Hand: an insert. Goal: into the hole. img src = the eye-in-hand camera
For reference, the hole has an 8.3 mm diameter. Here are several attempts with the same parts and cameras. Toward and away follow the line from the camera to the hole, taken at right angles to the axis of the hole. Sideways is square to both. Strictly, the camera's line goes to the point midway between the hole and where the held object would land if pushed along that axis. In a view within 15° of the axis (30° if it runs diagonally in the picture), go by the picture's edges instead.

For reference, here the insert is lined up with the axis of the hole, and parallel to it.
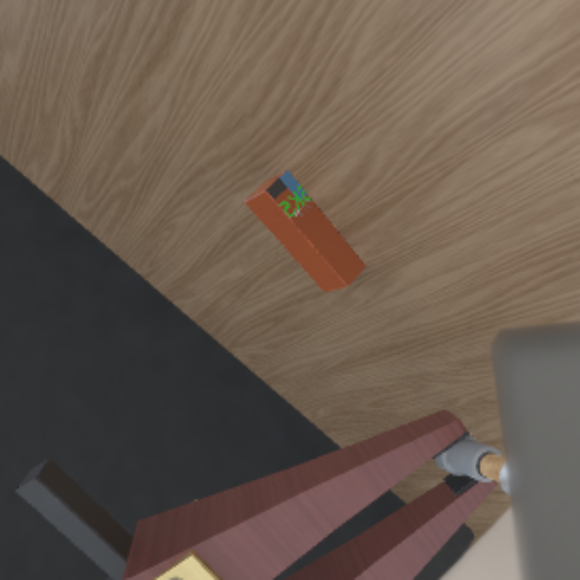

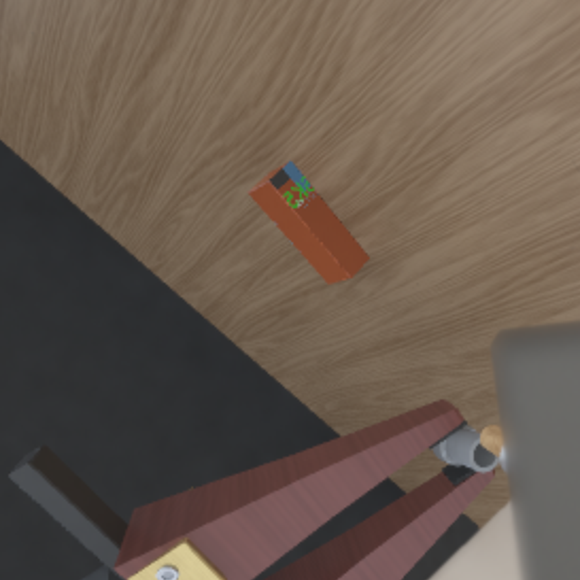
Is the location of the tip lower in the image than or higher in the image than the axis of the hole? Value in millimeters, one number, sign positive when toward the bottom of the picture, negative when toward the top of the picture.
-6
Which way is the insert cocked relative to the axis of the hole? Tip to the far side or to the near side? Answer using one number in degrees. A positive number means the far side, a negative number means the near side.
-5.6
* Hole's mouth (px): (485, 454)
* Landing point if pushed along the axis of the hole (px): (488, 435)

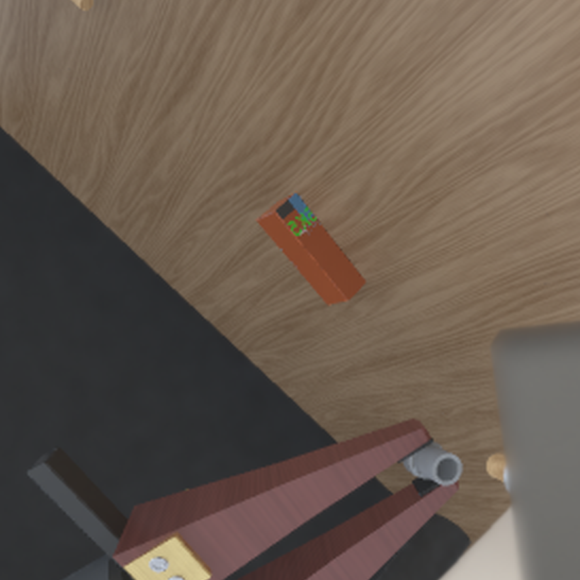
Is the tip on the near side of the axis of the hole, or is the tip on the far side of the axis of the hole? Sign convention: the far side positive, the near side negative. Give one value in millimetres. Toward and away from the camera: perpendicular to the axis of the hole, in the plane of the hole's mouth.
1
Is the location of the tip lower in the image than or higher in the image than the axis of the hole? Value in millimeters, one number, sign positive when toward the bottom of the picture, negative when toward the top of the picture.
-8
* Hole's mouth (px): (447, 469)
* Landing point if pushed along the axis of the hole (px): (459, 449)

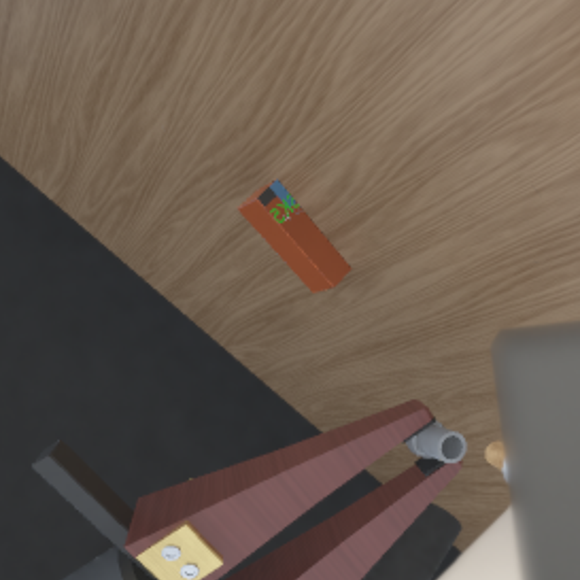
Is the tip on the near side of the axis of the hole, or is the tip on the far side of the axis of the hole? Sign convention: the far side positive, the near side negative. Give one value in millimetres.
-2
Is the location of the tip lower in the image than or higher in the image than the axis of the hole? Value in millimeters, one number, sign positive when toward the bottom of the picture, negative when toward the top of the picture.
-3
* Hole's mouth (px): (452, 447)
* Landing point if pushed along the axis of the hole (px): (451, 437)

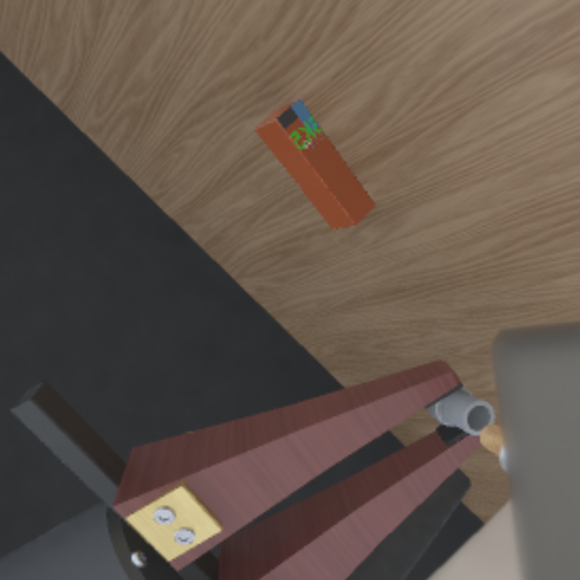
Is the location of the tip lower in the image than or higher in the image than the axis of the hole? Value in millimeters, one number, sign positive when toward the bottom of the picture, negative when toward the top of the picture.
3
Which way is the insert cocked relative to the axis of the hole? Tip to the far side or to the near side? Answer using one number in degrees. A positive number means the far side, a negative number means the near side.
-4.3
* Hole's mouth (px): (478, 418)
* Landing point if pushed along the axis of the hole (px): (477, 428)

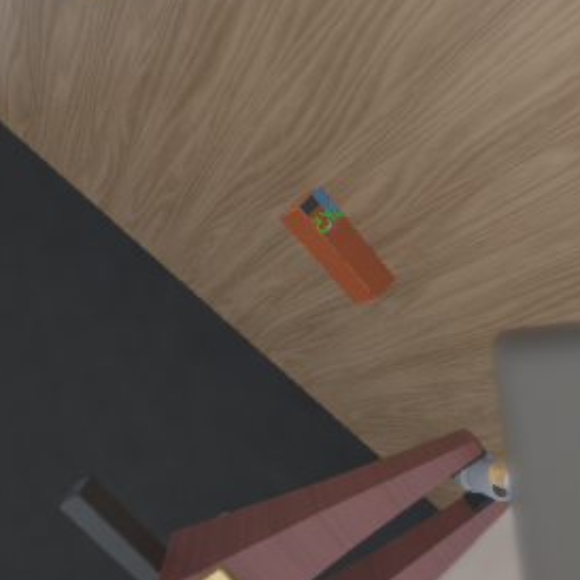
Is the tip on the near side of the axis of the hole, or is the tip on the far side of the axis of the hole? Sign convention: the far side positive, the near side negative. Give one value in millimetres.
-5
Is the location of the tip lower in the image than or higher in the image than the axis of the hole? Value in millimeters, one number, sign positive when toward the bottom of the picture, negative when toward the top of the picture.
-2
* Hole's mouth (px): (504, 484)
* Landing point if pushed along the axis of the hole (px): (495, 472)

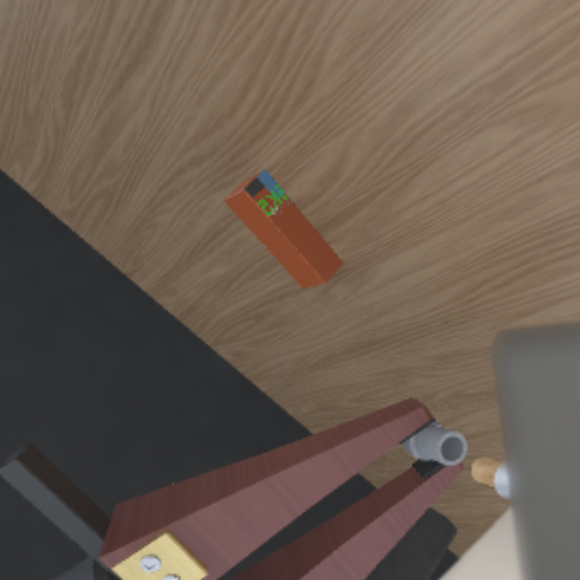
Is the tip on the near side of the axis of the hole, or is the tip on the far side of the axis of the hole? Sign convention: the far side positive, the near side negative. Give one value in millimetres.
2
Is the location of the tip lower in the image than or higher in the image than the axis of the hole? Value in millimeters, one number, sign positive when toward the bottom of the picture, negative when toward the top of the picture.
3
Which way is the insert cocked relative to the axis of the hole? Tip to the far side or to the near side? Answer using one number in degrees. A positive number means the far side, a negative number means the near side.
-2.9
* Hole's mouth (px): (452, 448)
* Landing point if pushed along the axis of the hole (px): (453, 458)

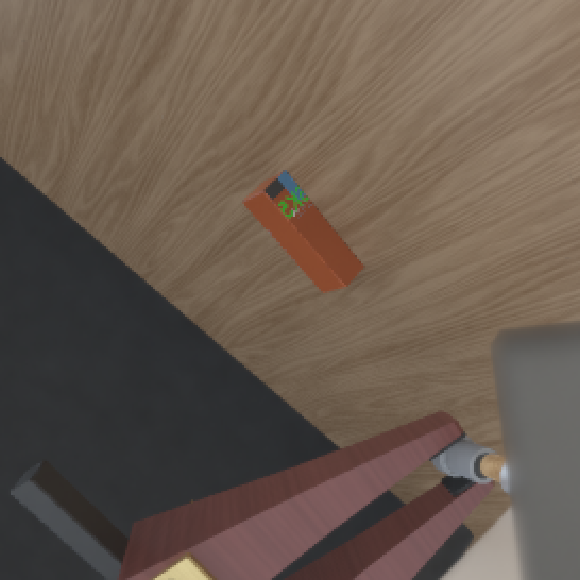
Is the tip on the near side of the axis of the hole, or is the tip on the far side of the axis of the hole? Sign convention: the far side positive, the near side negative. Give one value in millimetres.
1
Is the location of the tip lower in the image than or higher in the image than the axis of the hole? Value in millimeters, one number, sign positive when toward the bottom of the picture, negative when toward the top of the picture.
-1
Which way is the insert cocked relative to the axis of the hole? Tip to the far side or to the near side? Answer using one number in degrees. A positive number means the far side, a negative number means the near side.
0.1
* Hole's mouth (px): (484, 466)
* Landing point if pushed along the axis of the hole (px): (488, 464)
